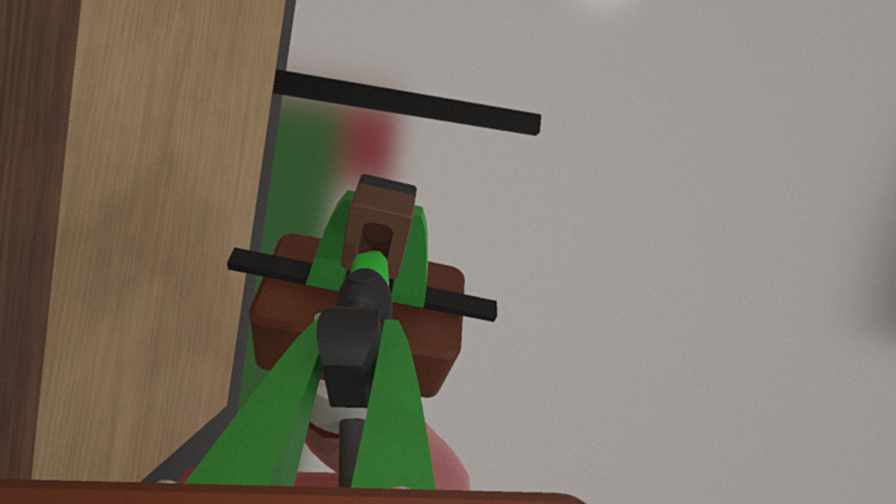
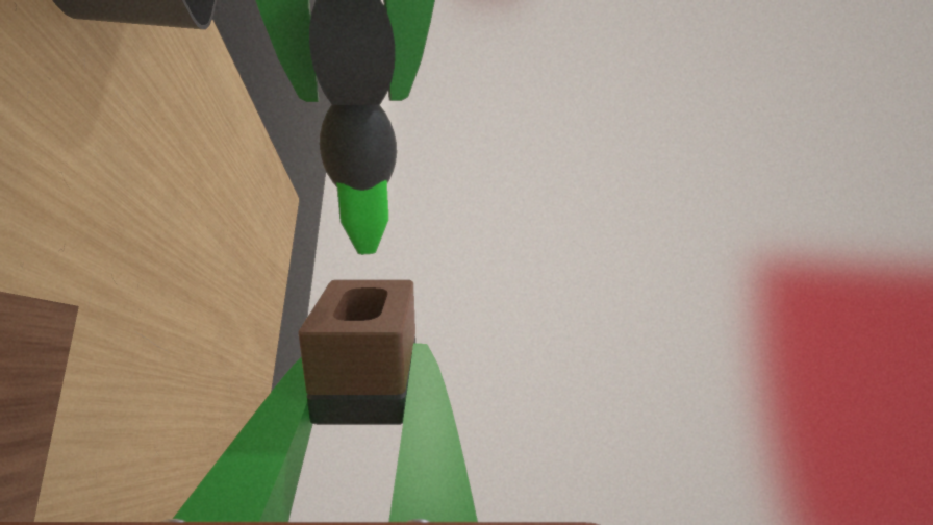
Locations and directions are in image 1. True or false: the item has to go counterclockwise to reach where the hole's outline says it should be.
False.

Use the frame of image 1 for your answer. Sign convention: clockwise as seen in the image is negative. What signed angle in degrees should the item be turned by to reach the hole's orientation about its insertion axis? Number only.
-13

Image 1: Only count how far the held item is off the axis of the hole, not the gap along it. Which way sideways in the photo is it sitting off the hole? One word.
right

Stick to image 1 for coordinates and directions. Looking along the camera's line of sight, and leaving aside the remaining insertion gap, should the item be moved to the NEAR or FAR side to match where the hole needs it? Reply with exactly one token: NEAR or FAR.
FAR
